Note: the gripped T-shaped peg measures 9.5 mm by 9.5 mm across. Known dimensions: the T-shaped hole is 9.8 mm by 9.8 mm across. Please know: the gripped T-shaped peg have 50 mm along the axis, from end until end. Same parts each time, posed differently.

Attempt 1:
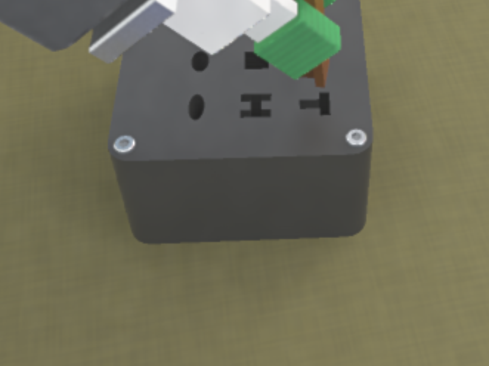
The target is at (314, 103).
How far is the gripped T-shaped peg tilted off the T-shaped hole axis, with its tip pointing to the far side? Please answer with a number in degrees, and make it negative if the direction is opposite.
11.4
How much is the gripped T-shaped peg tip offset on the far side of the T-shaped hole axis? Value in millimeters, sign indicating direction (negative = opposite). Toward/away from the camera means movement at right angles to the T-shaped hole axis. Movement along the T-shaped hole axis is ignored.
3
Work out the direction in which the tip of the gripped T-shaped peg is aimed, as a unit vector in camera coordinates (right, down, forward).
[0.02, 0.53, 0.85]

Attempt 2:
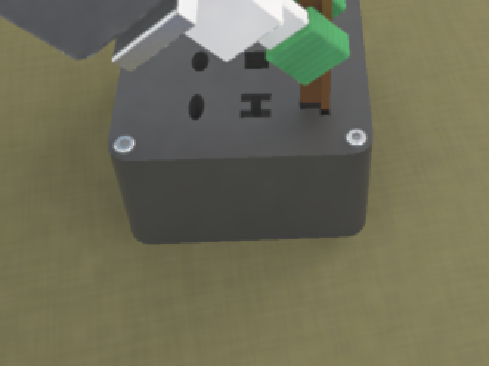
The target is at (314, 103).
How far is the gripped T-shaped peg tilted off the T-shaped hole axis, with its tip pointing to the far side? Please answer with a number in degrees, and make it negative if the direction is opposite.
0.0
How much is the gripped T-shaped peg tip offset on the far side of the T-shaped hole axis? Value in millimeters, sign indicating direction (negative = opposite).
0
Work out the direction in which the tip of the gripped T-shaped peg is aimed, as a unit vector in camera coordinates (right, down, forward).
[-0.04, 0.69, 0.72]

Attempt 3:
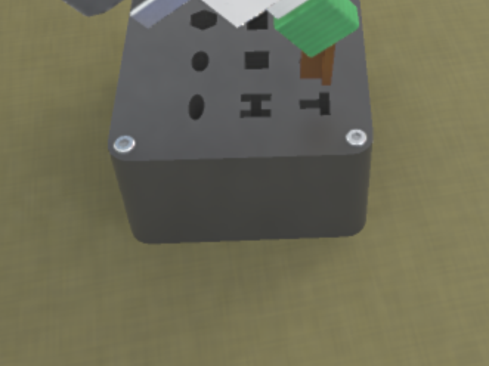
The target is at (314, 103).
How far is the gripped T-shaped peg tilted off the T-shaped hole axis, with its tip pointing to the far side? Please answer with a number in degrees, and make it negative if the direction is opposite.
-1.2
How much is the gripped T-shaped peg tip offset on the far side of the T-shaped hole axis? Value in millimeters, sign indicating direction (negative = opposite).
2
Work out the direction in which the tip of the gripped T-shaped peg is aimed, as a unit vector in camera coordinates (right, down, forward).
[-0.10, 0.70, 0.70]

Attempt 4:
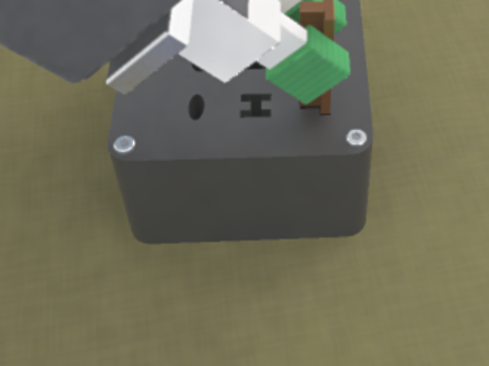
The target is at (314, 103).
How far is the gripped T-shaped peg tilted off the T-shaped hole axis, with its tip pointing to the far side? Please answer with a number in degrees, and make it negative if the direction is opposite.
9.1
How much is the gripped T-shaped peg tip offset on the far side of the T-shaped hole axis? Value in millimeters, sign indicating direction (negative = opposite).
0
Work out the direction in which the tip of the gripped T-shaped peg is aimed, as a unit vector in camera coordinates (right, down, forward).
[-0.05, 0.57, 0.82]

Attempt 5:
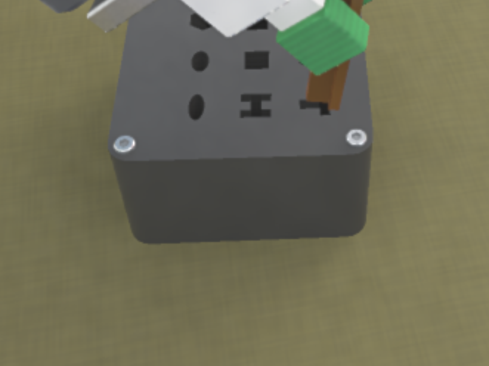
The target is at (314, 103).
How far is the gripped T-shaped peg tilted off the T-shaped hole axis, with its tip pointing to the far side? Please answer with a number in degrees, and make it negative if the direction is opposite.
-3.6
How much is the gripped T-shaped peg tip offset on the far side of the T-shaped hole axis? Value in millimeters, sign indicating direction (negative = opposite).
-16
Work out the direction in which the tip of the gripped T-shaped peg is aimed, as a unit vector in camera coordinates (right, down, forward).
[-0.17, 0.73, 0.66]

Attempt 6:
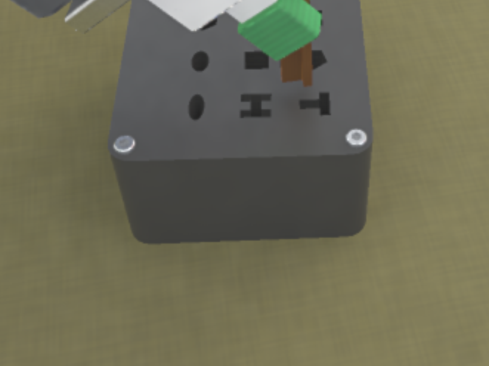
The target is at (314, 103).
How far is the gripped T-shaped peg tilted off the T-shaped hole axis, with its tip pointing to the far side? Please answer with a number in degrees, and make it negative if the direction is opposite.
1.5
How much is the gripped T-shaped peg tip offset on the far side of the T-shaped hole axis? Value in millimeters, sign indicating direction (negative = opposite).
7
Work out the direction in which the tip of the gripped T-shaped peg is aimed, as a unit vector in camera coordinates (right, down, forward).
[-0.02, 0.67, 0.74]

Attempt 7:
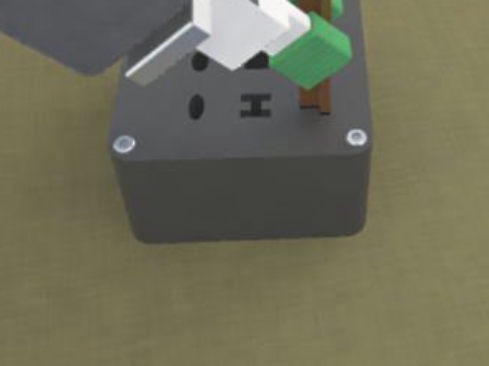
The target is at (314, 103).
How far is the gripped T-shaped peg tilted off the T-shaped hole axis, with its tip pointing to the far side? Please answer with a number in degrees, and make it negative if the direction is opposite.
0.1
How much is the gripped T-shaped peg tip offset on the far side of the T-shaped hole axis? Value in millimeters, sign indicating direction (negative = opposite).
0
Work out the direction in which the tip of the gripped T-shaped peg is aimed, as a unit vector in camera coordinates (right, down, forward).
[-0.04, 0.69, 0.72]

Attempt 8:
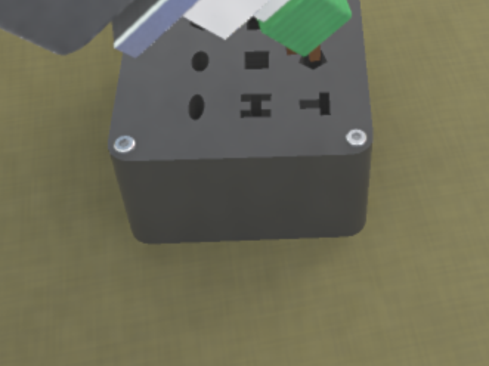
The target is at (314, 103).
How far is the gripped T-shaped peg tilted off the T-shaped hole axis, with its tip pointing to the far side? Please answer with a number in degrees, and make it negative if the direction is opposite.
14.5
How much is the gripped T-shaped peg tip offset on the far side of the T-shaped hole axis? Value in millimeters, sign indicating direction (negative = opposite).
-1
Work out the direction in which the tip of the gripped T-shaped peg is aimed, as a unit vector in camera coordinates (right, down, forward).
[-0.07, 0.49, 0.87]
